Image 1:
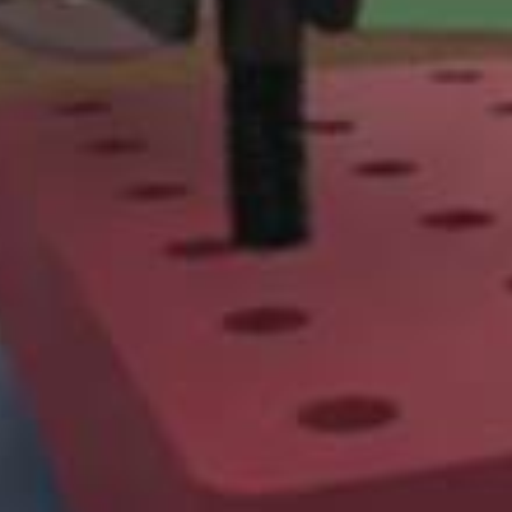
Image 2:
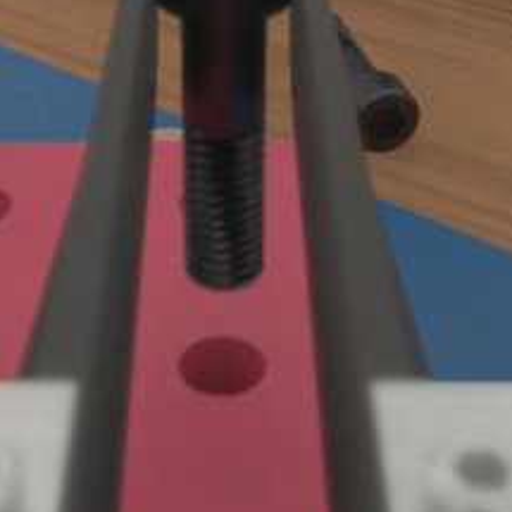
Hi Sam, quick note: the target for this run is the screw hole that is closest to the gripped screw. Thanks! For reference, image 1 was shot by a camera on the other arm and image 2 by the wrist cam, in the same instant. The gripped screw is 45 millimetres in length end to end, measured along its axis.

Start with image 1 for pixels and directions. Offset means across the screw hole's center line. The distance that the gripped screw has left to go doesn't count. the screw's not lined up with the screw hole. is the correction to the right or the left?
to the left

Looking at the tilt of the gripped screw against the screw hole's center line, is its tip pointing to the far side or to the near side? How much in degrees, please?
0°

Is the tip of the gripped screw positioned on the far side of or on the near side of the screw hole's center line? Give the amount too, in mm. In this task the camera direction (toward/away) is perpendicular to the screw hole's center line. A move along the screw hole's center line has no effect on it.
4.9 mm to the near side

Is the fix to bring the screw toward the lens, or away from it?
Away from the lens, 4.9 mm.
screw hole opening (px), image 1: (266, 320)
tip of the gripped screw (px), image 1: (269, 242)
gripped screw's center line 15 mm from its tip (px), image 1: (264, 112)
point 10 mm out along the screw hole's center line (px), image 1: (262, 237)
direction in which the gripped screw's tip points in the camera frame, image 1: [0.01, 0.99, 0.17]
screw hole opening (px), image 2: (222, 365)
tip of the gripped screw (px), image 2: (223, 268)
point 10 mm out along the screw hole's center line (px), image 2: (222, 298)
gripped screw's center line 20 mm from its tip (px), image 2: (223, 126)
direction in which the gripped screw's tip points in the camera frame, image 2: [0.00, 0.91, 0.42]
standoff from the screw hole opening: 10.6 mm
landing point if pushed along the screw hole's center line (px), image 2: (223, 338)
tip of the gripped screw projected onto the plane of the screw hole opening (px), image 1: (273, 332)
